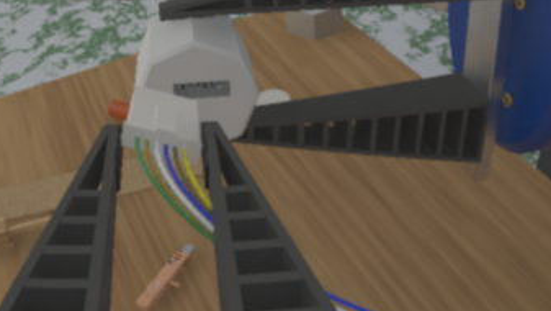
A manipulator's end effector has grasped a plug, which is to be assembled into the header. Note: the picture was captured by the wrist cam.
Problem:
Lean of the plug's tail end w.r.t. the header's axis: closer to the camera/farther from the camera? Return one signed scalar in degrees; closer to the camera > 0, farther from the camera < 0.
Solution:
5

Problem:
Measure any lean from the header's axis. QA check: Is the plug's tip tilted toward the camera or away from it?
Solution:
The tip is tilted 5° away from the camera.

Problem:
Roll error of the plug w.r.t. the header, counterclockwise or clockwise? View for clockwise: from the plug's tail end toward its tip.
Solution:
clockwise

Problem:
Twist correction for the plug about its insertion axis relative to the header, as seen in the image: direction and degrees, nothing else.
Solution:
counterclockwise 19°

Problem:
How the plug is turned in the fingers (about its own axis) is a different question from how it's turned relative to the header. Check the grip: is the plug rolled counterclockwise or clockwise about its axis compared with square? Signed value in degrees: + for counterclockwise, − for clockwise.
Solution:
-17

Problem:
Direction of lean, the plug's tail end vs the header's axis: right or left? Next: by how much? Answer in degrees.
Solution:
1° left

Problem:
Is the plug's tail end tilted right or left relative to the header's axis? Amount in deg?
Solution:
1° left

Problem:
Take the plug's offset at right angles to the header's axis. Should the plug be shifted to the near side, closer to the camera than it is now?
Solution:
No

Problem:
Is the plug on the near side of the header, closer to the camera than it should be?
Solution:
Yes
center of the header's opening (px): (202, 90)
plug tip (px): (164, 101)
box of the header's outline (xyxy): [173, 80, 230, 99]
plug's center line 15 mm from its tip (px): (162, 126)
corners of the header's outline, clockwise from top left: (173, 83), (229, 80), (230, 96), (174, 99)
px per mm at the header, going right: 3.7
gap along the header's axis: 20.3 mm
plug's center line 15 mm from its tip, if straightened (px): (163, 132)
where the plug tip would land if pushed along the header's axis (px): (164, 66)
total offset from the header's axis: 12.6 mm
